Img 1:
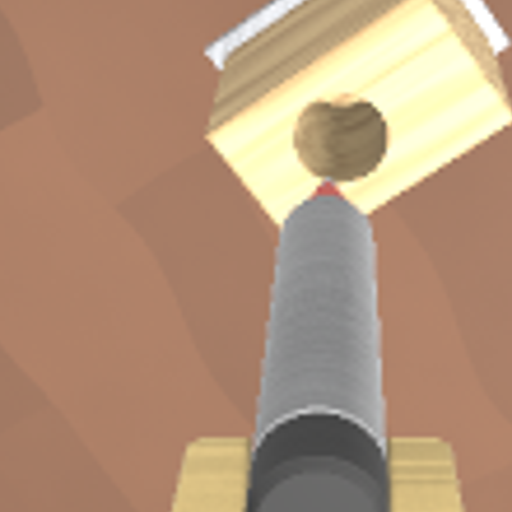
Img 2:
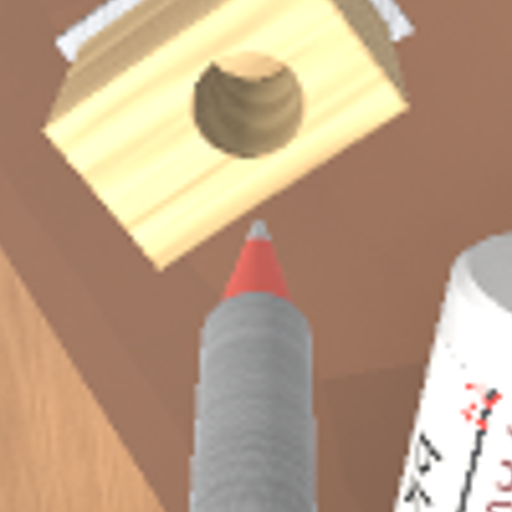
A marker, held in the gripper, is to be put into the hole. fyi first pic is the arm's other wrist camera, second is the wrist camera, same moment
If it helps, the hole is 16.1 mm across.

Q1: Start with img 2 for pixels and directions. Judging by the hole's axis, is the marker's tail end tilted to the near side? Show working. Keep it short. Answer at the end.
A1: Leading end at (258, 223)
50 mm back along its center line: (254, 453)
If it were straight, that would be at (254, 408)
The difference has a component of 45.6 px to the far side
At about 8.86 px/mm, that's 45.6 / 8.86 = 5.1 mm
Its tail end leans asin(5.1 / 50) = 6° that way, so its leading end points to the near side
Answer: No

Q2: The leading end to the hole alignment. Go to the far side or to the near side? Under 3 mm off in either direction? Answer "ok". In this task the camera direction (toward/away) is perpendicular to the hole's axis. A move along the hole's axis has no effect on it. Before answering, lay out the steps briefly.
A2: Img 2: leading end at (258, 223), hole at (248, 105)
Img 1: leading end at (328, 181), hole at (341, 138)
Let g be the gap along the axis, d the offset away from img 2's camera, and s the offset to the right in img 2
s ≈ 2.0 mm
In img 2 it looks 14.8 mm out along the axis: 0.3 g + 0.96 d - 0.01 s = 14.8
In img 1 it looks 6.3 mm out along the axis: 0.34 g - 0.94 d - 0.03 s = 6.3
Solving: g = 32.9 mm, d = 5.1 mm
Answer: Near side

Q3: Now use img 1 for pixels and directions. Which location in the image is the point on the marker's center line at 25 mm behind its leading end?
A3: (326, 233)

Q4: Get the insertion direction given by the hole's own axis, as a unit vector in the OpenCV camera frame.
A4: [0.00, -0.54, 0.84]

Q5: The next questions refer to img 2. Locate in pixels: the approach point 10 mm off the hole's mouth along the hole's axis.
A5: (247, 126)

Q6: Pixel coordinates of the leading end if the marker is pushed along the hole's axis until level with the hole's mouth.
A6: (261, 141)

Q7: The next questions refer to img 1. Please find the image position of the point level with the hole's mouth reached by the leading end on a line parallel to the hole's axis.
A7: (330, 108)
